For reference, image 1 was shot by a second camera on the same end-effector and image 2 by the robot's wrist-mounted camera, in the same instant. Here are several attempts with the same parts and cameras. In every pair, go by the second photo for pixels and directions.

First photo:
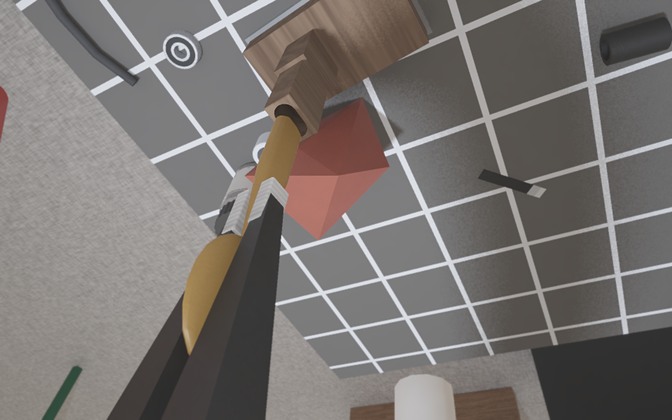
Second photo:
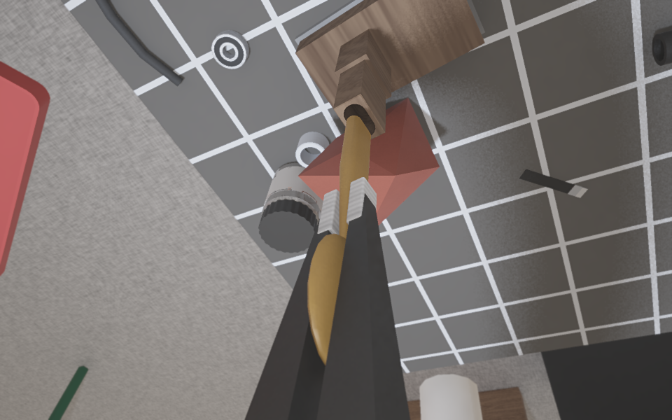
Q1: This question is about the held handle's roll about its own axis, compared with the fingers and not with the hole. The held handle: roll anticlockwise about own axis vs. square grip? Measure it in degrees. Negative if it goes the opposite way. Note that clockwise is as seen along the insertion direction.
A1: 0

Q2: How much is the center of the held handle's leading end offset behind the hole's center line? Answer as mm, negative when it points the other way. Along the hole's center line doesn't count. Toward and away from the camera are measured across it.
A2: 0.0
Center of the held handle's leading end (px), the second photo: [359, 124]
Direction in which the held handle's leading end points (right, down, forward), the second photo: [0.10, -0.64, 0.76]

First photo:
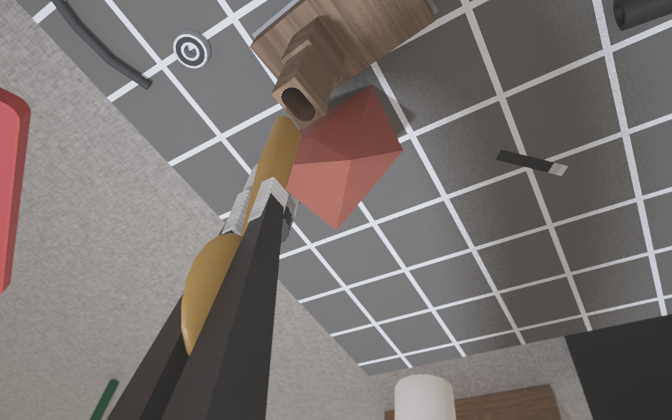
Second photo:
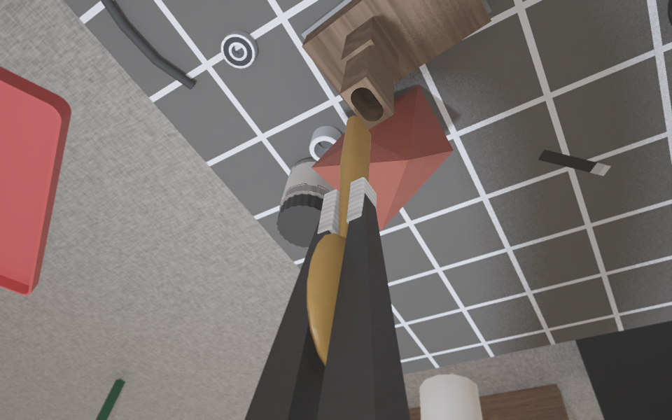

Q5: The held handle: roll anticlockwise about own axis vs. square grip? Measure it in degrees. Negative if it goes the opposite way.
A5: 0

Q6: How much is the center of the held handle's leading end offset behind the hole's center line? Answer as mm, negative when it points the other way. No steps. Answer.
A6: +5.6
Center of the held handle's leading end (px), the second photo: [359, 125]
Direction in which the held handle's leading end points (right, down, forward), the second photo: [0.10, -0.64, 0.76]

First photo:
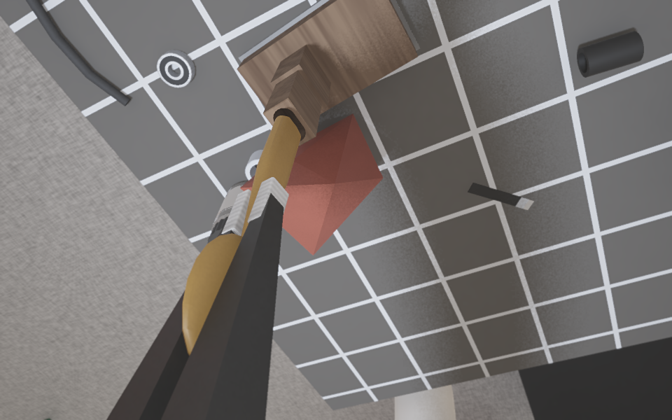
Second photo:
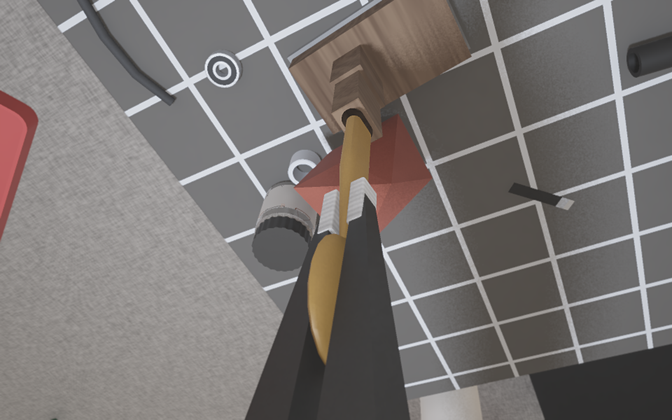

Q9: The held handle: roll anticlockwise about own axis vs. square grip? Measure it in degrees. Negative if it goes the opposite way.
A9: 0

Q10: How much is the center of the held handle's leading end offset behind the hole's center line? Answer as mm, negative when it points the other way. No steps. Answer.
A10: -2.5
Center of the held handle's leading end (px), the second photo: [359, 124]
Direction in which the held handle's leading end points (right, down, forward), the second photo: [0.10, -0.64, 0.76]

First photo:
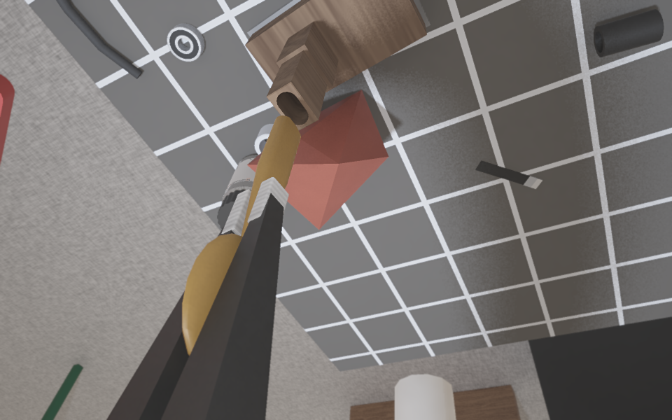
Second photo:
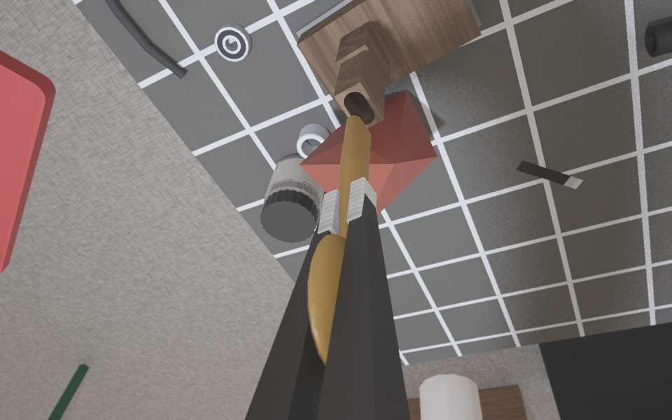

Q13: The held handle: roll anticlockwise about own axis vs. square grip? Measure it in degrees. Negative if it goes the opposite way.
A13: 0

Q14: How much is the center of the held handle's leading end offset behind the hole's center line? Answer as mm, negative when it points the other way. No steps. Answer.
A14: +1.1
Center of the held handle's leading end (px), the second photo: [359, 124]
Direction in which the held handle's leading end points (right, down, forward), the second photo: [0.10, -0.64, 0.76]
